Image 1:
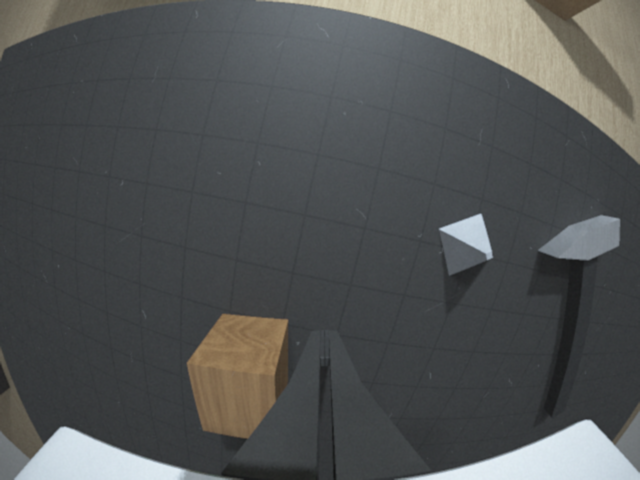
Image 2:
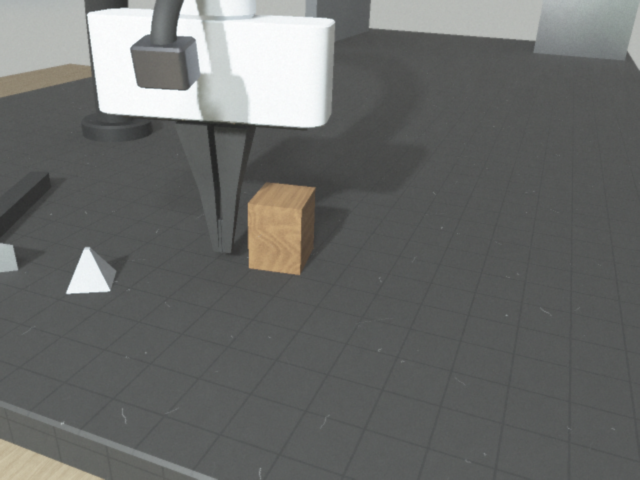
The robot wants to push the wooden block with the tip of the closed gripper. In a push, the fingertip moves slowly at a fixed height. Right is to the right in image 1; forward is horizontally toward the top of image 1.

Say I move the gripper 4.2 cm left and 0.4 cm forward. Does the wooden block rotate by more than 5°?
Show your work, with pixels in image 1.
The push goes from (324, 334) to (252, 326).
In image 1, it goes mostly left.
The center of mass is at (246, 374). Projected to the push's height, it's at (252, 358).
The push's line passes above the center of mass.
Pushing left, above the center of mass, turns it counterclockwise.
Answer: Yes.

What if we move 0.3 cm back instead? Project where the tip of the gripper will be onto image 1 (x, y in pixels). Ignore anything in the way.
(324, 337)

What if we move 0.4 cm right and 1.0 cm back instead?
(331, 348)
